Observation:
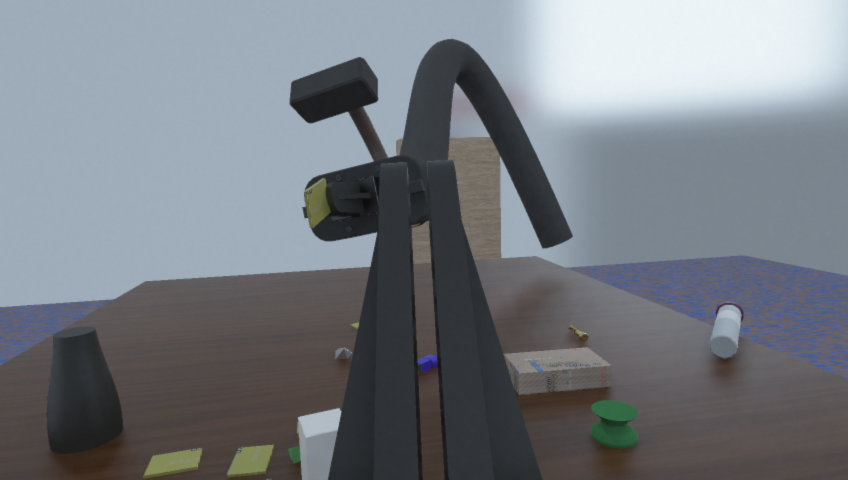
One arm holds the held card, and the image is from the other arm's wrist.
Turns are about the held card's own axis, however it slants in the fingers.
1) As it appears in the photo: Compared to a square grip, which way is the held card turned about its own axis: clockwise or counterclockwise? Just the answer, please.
Clockwise
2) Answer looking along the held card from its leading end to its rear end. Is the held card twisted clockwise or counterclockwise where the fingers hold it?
Clockwise
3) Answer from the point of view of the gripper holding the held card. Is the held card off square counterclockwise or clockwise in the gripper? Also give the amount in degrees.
Counterclockwise, 12°
